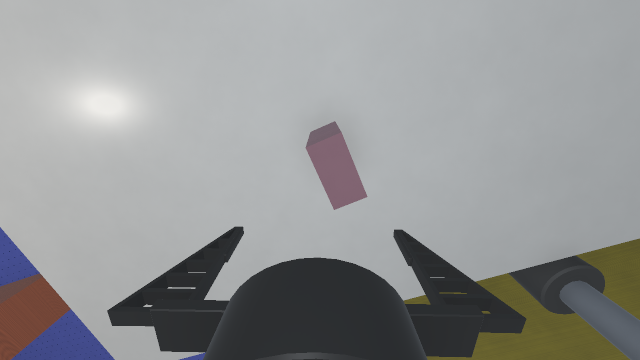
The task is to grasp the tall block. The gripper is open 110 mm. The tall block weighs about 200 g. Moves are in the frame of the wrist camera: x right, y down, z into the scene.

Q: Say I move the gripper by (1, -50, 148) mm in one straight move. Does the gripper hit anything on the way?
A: Yes.

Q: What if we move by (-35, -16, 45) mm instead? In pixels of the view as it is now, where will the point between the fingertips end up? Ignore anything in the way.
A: (280, 203)

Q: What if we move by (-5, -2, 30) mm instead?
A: (312, 221)

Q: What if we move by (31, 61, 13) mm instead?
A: (357, 305)

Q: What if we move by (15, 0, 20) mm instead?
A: (336, 226)
